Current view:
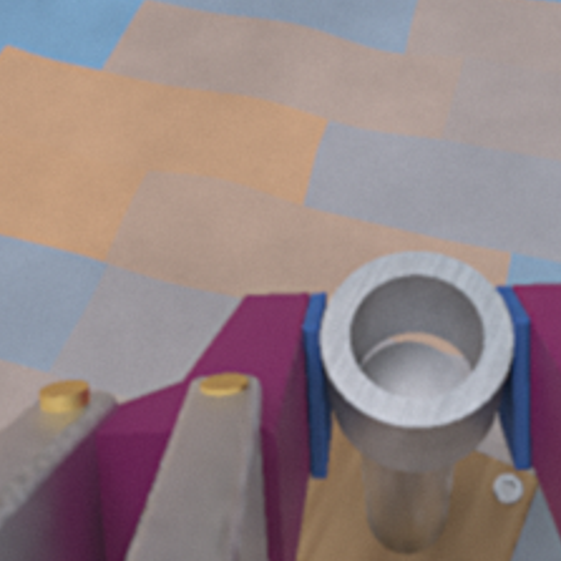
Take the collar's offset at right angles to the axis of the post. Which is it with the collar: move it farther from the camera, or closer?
Move it farther from the camera, 0.6 mm.

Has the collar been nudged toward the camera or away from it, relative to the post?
Toward it

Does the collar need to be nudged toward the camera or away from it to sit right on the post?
Away from it

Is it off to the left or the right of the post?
right

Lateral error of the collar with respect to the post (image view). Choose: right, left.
Right
